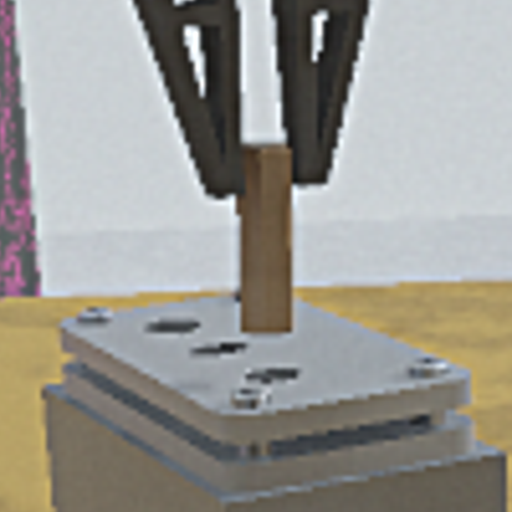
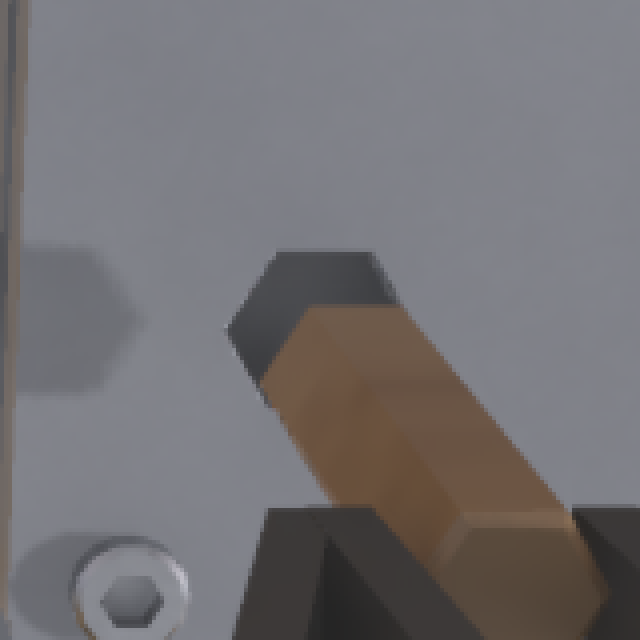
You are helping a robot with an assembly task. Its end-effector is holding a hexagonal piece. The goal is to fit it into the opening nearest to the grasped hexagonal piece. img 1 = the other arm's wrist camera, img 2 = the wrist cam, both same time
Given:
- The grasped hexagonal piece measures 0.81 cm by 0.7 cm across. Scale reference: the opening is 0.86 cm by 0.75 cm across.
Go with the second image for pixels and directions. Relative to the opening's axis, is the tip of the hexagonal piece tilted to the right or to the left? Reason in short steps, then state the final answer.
Tip at [347, 377]
20 mm back along its center line: [476, 554]
If it were straight, that would be at [462, 542]
The difference has a component of 14.1 px to the right
At about 25.73 px/mm, that's 14.1 / 25.73 = 0.5 mm
Its back end leans asin(0.5 / 20) = 1° that way, so its tip points to the left
Final answer: left
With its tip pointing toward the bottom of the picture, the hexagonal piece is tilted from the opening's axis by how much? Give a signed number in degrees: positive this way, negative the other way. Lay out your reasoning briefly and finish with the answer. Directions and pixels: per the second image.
Tip at [347, 377]
20 mm back along its center line: [476, 554]
If it were straight, that would be at [462, 542]
The difference has a component of 11.5 px toward the bottom of the picture
At about 24.22 px/mm, that's 11.5 / 24.22 = 0.5 mm
Its back end leans asin(0.5 / 20) = 1° that way, so its tip points toward the top of the picture
Final answer: -1
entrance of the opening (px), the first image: [271, 375]
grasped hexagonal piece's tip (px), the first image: [268, 330]
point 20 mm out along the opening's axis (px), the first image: [262, 227]
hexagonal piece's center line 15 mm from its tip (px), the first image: [265, 218]
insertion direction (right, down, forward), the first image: [0.06, 0.93, 0.35]
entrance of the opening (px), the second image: [319, 331]
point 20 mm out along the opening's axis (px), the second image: [426, 484]
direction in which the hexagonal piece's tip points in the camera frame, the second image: [-0.03, -0.27, 0.96]
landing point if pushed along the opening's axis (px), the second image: [317, 334]
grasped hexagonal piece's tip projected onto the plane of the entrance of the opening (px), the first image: [271, 375]
